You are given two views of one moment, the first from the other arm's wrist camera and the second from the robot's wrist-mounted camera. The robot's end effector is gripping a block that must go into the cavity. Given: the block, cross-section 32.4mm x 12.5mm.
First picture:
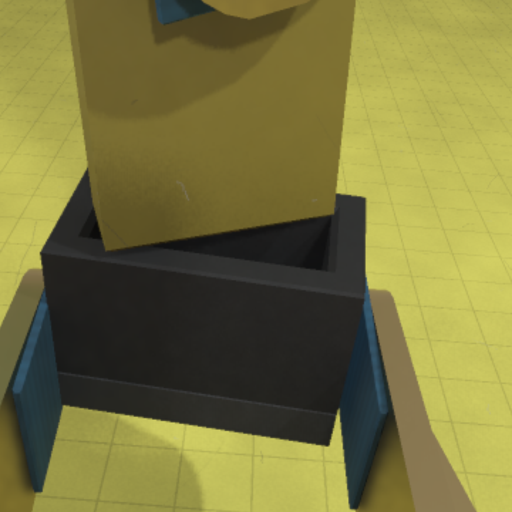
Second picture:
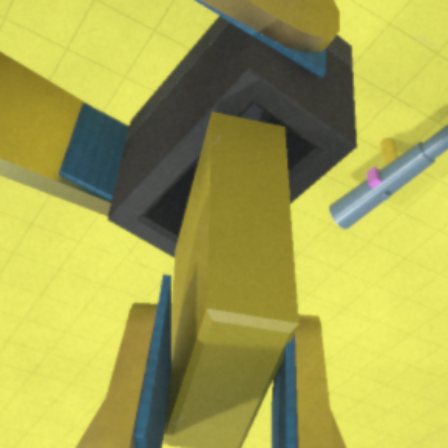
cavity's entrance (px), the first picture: x=214, y=221
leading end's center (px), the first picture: x=212, y=213
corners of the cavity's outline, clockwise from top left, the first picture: x=113, y=180, x=332, y=209, x=328, y=267, x=87, y=233
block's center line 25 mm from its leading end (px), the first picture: x=209, y=42
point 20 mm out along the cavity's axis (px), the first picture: x=222, y=93
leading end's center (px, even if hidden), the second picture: x=225, y=190
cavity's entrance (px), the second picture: x=224, y=187
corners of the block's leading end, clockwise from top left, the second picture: x=216, y=114, x=276, y=127, x=233, y=254, x=181, y=244
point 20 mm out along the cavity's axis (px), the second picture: x=216, y=266
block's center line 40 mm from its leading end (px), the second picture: x=224, y=362
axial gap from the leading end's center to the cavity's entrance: 1.2 mm
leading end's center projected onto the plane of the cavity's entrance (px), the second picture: x=226, y=185
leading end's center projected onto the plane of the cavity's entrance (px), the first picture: x=211, y=220
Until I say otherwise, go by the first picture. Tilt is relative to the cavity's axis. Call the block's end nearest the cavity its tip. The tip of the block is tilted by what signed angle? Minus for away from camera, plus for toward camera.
+2°
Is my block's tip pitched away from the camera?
No.
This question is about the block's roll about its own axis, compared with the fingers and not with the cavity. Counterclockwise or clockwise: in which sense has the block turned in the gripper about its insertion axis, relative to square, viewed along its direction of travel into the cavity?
Clockwise
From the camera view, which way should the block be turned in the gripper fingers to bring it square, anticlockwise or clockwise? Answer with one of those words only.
anticlockwise
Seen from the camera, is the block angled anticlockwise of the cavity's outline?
Yes
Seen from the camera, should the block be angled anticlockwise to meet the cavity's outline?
No
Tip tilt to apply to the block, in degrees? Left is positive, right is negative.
+4°
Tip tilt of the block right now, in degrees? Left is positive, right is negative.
-4°
